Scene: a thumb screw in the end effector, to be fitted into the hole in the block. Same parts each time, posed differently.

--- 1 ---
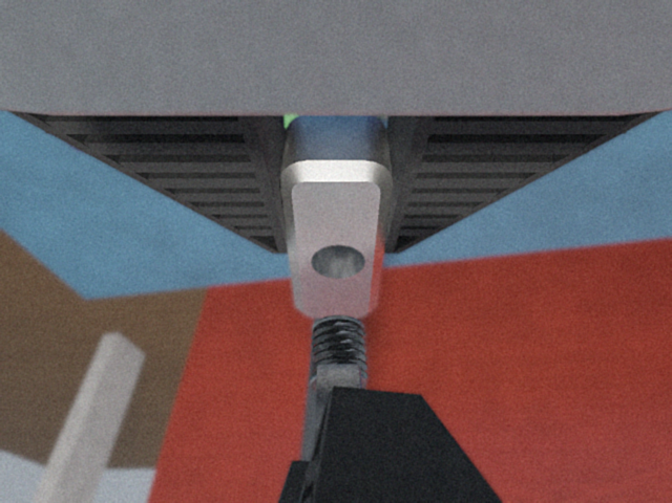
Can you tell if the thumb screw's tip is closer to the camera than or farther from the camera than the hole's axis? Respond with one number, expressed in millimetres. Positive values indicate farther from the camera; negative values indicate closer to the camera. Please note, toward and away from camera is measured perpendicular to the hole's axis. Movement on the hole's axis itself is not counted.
0.0
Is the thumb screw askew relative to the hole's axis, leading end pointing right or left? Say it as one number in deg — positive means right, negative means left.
0
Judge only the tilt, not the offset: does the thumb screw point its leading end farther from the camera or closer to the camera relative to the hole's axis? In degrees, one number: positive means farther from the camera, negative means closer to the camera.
0
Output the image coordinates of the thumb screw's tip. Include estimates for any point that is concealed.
[338, 328]
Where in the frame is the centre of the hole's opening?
[338, 262]

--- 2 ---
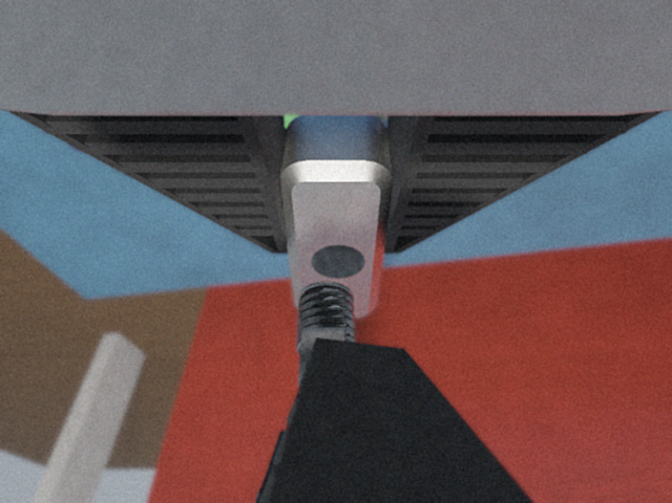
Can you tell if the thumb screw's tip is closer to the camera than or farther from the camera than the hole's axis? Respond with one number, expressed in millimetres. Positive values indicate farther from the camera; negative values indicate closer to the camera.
-4.1
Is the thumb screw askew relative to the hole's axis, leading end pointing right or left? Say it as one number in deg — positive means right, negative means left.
0
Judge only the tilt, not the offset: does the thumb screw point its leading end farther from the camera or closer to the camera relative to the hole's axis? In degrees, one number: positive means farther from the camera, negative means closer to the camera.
-2
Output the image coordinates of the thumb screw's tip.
[326, 295]
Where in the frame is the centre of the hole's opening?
[338, 262]

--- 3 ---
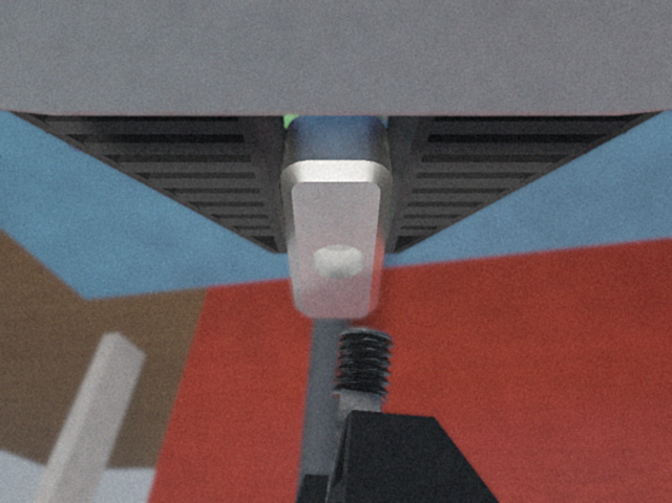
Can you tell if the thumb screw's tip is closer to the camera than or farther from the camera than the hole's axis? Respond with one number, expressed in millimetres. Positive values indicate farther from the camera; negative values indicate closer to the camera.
-0.4
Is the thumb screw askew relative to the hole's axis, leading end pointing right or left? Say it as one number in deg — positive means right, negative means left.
+9
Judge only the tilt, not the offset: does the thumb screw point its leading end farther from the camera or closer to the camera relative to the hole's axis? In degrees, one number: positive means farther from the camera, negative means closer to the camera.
-14
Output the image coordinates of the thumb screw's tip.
[366, 335]
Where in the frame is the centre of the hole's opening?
[338, 262]

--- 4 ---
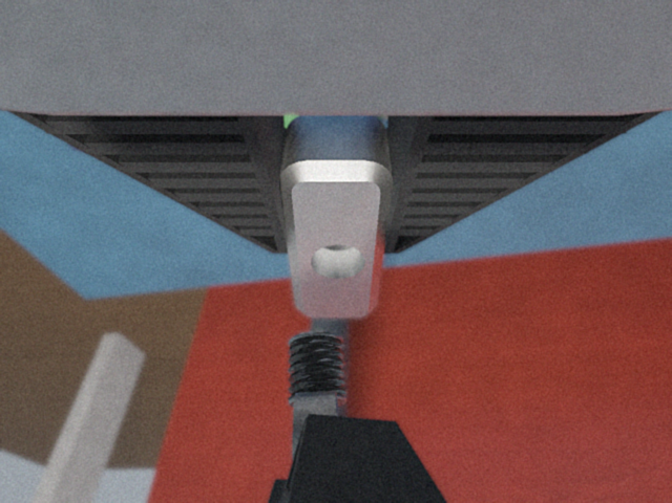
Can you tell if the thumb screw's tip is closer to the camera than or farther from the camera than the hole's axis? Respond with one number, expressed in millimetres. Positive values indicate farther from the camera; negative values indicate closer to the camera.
-0.5
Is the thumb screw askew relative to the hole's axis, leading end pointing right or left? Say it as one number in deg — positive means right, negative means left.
-3
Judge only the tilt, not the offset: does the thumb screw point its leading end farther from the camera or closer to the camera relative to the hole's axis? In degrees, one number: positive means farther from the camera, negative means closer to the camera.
-9
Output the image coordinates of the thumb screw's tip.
[315, 340]
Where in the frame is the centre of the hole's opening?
[338, 262]

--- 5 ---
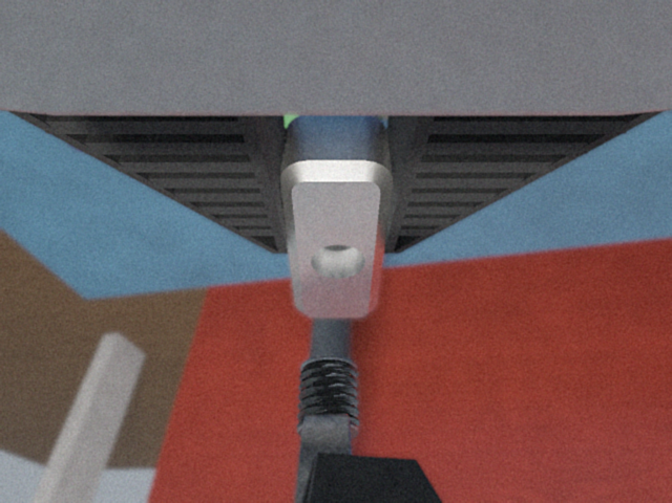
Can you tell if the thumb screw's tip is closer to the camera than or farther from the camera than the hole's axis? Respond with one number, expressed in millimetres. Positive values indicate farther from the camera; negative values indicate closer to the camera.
-0.6
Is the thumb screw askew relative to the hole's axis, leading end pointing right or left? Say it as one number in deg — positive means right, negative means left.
0
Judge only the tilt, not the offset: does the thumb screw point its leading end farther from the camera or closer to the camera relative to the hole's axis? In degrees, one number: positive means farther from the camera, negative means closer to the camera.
0
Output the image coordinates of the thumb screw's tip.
[329, 367]
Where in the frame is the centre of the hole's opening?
[338, 262]

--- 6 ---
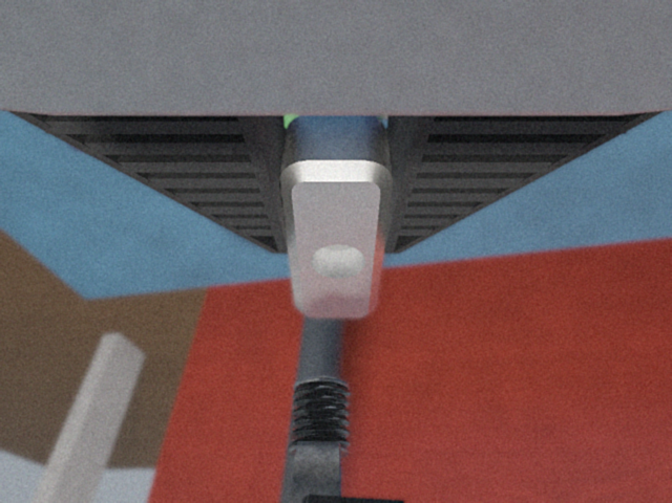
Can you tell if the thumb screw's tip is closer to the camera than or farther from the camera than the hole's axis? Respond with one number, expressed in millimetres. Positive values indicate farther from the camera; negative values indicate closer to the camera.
+2.6
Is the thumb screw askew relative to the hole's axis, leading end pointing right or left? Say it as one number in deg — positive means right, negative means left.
+1
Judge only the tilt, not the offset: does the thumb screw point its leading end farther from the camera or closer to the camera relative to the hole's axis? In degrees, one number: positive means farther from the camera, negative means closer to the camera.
-4
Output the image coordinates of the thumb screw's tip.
[322, 385]
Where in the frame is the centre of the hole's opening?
[338, 262]

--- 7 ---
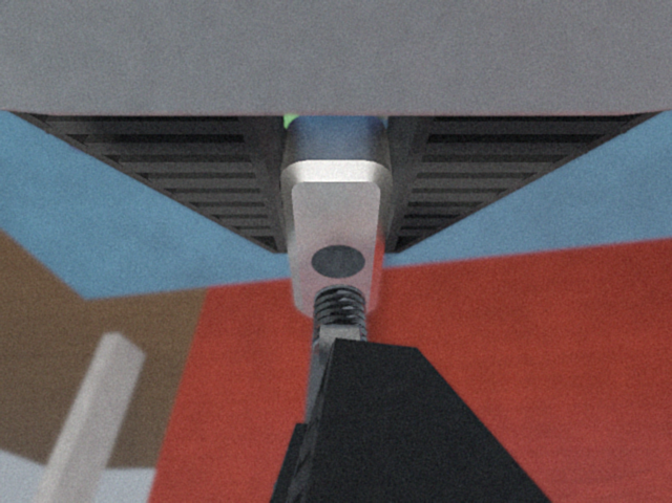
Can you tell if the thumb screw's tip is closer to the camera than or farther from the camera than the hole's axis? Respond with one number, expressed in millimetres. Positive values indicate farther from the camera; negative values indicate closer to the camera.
+0.1
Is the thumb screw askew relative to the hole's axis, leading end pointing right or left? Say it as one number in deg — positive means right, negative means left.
0
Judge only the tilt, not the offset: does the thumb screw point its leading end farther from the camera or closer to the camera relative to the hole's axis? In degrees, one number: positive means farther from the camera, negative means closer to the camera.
0
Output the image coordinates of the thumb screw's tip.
[339, 298]
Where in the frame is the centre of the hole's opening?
[338, 262]
